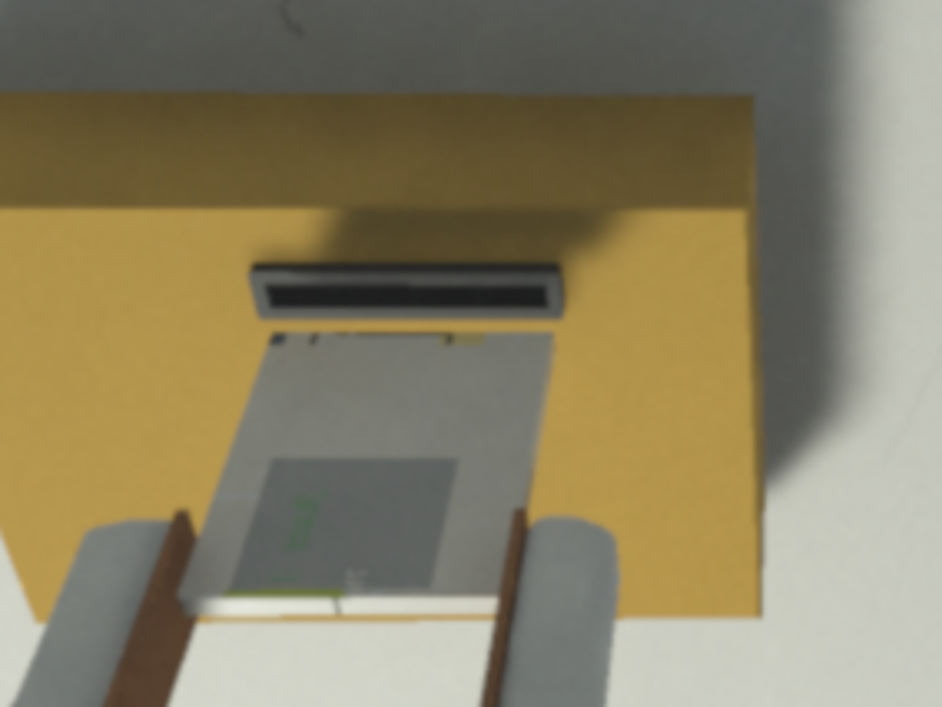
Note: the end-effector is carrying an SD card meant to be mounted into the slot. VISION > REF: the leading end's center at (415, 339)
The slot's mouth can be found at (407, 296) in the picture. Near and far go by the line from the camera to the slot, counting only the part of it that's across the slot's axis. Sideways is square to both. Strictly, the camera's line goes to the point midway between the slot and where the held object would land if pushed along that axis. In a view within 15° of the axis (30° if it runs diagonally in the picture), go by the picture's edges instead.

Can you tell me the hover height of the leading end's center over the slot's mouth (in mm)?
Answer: 5 mm

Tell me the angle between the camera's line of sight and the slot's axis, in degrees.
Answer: 38°

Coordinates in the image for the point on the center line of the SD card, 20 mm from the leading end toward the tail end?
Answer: (374, 495)

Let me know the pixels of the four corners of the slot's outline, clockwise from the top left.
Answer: (263, 284), (546, 284), (549, 308), (269, 308)

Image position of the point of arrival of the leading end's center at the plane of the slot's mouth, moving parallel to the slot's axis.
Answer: (424, 305)

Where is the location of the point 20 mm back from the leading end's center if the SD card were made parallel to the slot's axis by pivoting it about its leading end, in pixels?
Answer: (374, 495)

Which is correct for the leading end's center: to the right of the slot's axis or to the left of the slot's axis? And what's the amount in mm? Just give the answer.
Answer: right, 2 mm

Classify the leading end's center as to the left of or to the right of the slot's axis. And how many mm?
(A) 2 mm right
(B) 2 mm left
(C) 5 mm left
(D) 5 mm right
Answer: A

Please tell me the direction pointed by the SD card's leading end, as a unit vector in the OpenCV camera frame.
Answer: [-0.04, -0.65, 0.75]

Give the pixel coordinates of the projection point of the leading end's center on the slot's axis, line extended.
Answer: (398, 330)

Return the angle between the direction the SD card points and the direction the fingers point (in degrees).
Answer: 0°

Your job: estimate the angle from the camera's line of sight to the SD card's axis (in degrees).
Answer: 40°

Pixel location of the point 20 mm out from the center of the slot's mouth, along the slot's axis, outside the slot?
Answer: (366, 445)
